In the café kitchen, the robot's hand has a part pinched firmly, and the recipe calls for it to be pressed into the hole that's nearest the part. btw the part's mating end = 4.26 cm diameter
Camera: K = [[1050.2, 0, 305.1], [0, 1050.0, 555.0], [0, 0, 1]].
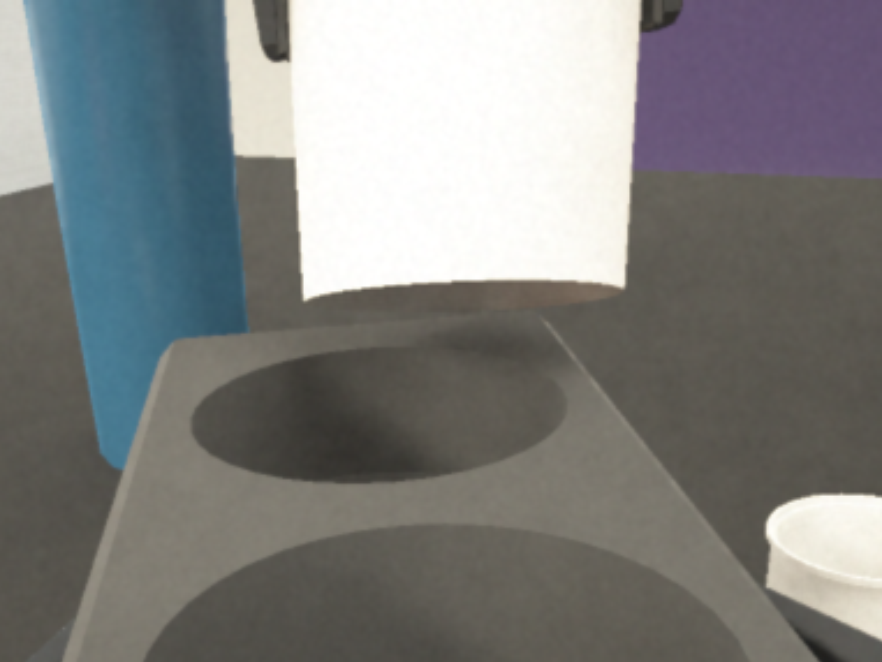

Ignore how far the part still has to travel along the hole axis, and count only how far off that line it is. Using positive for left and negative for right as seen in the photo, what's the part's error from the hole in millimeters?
-11.8 mm
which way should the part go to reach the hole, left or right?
left
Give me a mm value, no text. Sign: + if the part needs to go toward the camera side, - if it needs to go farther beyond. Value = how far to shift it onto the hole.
9.5
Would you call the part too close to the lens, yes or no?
No
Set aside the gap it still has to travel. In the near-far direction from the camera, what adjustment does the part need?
Move it nearer the camera.
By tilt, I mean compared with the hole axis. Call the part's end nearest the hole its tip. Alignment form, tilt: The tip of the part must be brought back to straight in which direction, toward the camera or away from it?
The tip must be brought back 21° away from the camera.
